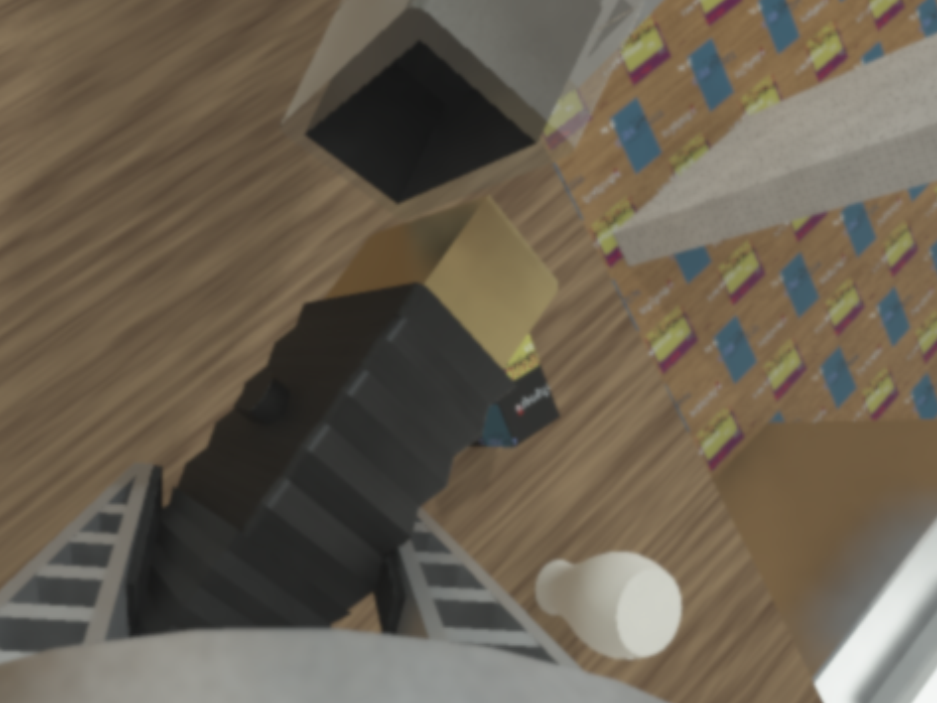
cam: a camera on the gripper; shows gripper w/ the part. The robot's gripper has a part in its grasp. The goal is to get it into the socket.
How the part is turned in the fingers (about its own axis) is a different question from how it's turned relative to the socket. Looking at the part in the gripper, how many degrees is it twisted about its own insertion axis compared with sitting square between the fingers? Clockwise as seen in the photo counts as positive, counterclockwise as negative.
24°

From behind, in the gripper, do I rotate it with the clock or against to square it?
against

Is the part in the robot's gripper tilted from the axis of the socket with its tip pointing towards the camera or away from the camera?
Away

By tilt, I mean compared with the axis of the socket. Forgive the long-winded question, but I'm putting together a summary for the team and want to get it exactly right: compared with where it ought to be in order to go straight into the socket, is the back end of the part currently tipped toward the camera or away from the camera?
Toward

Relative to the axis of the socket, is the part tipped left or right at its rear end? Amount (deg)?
10 degrees left

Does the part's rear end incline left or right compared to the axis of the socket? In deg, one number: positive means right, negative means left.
-10

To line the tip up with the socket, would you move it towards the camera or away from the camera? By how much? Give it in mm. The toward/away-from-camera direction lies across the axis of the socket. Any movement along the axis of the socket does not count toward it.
19.6 mm towards

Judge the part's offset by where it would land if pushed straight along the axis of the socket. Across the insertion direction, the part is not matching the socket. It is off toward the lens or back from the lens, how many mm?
Back from the lens, 19.6 mm.

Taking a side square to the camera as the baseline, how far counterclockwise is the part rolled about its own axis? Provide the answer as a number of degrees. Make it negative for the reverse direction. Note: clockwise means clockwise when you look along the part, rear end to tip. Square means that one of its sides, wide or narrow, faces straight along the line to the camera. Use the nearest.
-27

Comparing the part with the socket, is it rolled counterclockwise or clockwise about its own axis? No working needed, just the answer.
Clockwise
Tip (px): [459, 254]
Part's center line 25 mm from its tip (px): [368, 382]
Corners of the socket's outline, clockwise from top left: [303, 134], [420, 39], [537, 143], [397, 204]
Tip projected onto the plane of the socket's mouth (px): [464, 244]
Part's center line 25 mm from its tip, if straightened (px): [390, 398]
